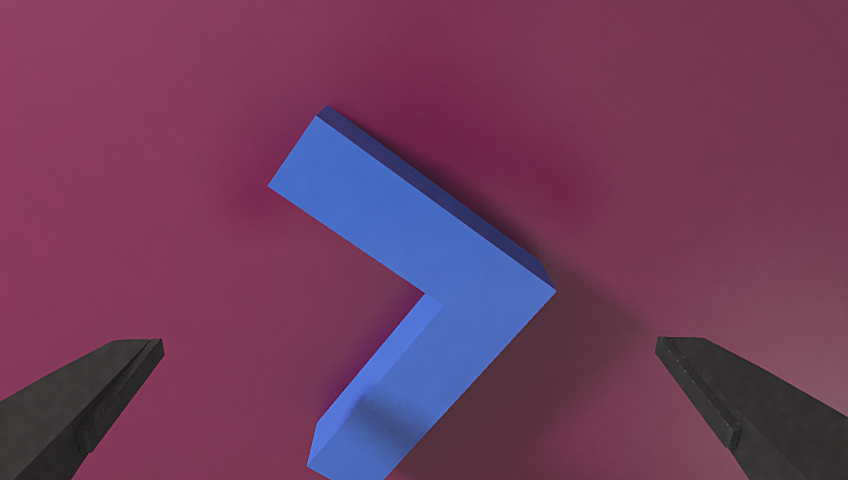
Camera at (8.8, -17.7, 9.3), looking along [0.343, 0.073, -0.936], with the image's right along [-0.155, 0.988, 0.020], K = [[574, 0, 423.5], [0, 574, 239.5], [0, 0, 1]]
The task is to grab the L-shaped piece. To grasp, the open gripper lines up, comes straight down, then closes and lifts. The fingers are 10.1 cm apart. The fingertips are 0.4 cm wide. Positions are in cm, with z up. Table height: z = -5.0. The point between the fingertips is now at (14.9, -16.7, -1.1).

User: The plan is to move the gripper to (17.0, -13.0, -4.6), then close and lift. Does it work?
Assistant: Yes.

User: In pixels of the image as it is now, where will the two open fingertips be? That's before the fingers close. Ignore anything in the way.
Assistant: (351, 361) and (709, 359)

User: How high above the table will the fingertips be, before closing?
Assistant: 0.4 cm
